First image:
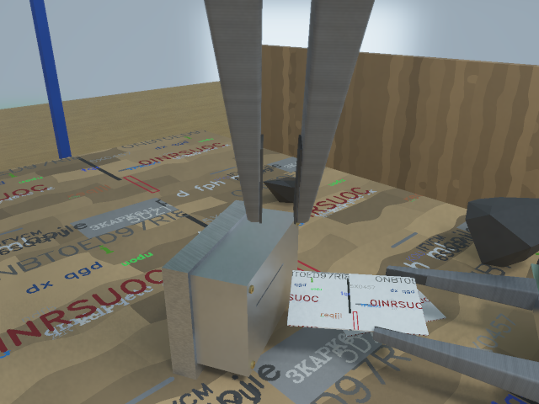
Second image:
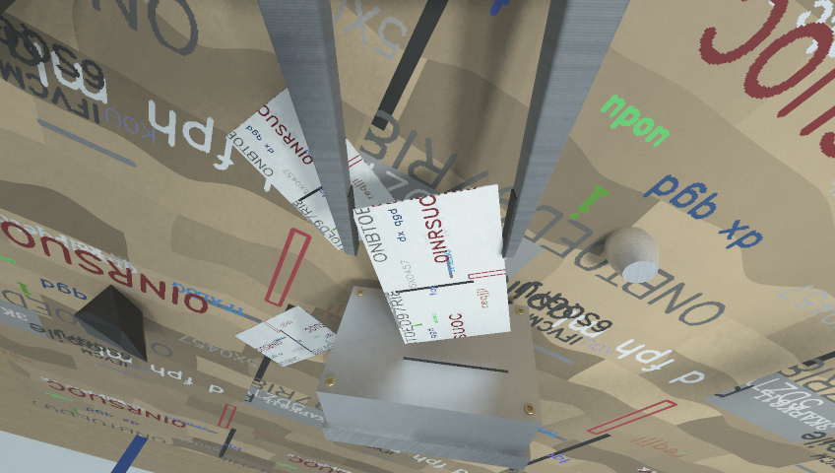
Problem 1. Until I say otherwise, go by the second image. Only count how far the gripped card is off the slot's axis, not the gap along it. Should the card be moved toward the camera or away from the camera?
toward the camera
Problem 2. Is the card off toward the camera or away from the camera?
away from the camera
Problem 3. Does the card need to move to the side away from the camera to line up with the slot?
No
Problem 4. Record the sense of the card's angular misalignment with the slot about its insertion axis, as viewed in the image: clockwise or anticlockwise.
anticlockwise
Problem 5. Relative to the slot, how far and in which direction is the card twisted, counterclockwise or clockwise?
It's twisted 7° counterclockwise.
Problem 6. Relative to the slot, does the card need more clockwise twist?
Yes.
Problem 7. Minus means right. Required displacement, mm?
-1.3 mm
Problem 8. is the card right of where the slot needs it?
no
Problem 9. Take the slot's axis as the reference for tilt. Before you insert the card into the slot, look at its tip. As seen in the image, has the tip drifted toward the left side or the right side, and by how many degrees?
The right side, 13 degrees
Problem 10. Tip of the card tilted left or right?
Right
